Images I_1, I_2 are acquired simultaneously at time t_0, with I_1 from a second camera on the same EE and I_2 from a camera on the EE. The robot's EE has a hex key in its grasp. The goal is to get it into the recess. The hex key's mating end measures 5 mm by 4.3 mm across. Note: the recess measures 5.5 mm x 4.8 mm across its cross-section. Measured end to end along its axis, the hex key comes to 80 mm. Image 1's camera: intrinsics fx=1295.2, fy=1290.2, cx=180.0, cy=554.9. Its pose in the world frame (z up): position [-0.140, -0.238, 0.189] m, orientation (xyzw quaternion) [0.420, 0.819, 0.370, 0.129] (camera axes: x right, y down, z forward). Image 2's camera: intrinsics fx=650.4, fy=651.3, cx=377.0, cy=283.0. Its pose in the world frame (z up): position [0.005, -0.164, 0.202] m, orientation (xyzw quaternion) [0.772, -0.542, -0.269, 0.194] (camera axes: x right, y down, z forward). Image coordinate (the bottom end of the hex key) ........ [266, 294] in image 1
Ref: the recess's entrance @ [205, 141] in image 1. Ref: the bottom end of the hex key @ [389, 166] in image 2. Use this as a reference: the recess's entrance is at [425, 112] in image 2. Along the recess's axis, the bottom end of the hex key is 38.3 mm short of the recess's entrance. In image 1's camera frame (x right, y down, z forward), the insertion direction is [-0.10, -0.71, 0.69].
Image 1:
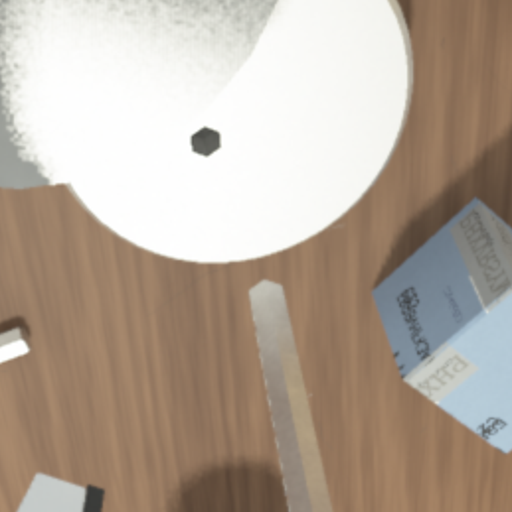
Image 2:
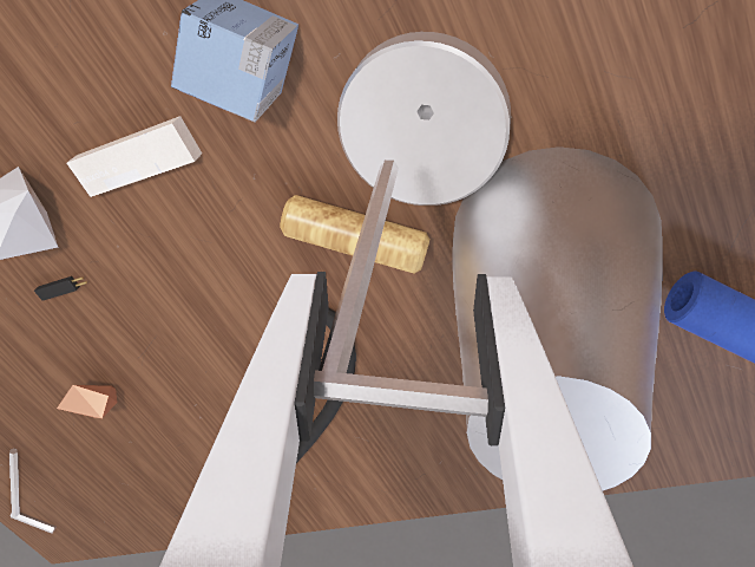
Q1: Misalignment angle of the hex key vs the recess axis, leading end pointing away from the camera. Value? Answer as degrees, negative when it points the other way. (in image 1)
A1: 3
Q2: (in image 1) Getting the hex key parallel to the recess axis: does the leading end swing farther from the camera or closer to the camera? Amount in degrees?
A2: 3 deg closer
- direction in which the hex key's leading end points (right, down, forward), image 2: [0.15, -0.62, 0.77]
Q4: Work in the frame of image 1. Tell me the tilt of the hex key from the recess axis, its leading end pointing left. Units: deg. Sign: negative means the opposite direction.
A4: -1
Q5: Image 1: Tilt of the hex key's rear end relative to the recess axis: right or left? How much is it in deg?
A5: 1 deg left
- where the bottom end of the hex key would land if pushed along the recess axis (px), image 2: [412, 111]
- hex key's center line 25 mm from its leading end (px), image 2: [375, 218]
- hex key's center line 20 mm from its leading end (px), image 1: [284, 383]
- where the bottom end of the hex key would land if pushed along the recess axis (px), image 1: [229, 150]
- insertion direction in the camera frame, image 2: [0.20, -0.59, 0.78]
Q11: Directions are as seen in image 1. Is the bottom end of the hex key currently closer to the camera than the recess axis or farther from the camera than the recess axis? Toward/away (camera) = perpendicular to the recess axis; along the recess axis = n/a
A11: farther
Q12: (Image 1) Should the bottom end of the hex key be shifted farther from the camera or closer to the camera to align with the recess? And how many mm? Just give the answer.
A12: 2.4 mm closer
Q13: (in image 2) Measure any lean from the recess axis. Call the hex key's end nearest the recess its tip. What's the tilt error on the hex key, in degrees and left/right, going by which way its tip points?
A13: 4° left
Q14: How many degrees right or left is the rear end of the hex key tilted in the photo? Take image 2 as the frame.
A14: 4° right.
